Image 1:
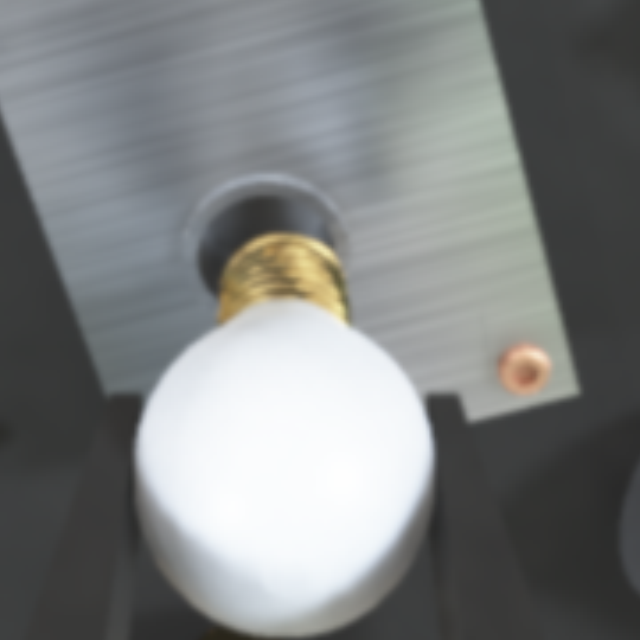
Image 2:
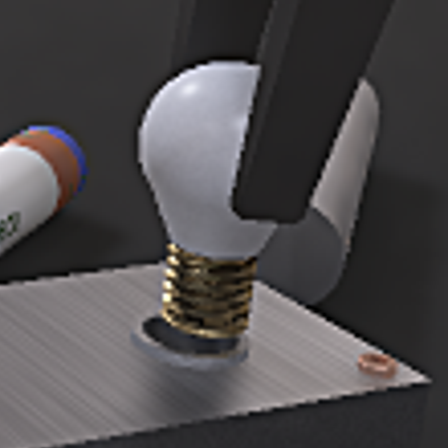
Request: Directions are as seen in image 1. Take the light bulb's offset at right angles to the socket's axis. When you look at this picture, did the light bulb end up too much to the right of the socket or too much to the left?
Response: right

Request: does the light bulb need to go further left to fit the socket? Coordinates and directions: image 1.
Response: yes

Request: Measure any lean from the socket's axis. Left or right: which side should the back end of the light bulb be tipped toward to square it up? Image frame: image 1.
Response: Right

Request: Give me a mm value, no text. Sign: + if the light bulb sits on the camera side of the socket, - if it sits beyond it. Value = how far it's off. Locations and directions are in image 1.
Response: -3

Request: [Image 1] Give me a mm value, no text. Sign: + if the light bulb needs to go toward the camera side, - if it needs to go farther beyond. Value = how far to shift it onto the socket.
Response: 3

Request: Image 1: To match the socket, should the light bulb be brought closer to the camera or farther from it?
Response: Closer
